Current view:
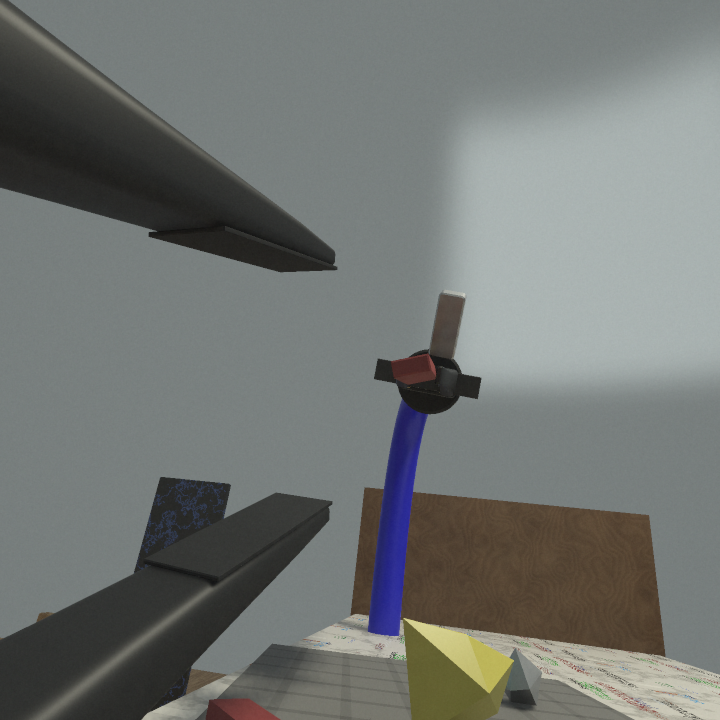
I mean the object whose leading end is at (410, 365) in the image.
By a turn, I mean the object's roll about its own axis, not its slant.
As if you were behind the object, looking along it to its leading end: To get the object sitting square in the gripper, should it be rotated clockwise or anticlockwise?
Anticlockwise

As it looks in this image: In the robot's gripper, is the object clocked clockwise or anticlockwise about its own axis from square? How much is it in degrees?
22 degrees anticlockwise

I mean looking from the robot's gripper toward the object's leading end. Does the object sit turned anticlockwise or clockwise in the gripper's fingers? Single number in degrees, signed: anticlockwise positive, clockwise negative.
-22

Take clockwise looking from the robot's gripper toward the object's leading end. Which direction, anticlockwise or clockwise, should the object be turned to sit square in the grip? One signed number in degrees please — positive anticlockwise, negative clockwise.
22
